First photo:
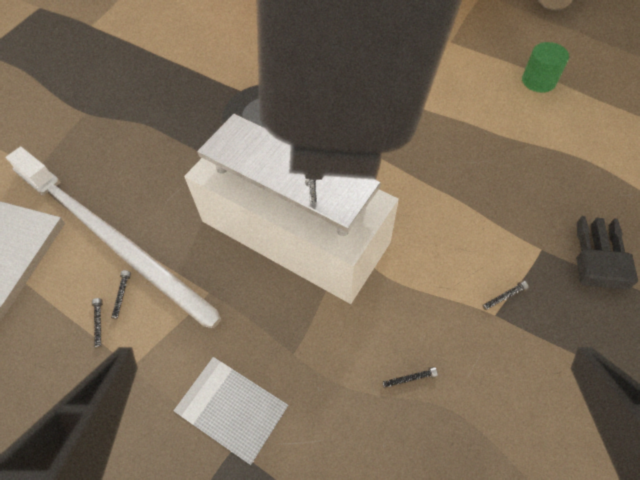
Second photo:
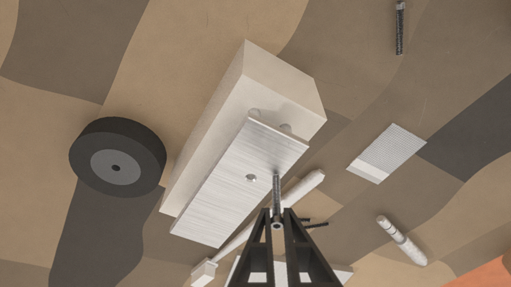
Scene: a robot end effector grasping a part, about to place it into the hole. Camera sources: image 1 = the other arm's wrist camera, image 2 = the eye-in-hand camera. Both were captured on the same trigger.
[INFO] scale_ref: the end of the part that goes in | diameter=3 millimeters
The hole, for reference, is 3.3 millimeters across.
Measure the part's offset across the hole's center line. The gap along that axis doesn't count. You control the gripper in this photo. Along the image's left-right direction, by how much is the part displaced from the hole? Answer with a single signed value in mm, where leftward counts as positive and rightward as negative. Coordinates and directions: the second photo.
-10 mm
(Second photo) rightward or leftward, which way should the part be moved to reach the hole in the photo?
leftward
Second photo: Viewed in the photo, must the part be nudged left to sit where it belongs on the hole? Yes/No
Yes
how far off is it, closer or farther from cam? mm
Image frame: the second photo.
closer, 1 mm
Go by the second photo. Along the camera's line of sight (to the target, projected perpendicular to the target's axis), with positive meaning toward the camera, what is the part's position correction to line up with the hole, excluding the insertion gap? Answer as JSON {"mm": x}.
{"mm": -1}
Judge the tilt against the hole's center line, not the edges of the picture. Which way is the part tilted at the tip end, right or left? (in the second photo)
Right
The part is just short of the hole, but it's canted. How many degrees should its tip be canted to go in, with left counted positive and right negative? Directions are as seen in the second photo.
+2.6°
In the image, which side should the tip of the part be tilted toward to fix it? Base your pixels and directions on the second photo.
Left
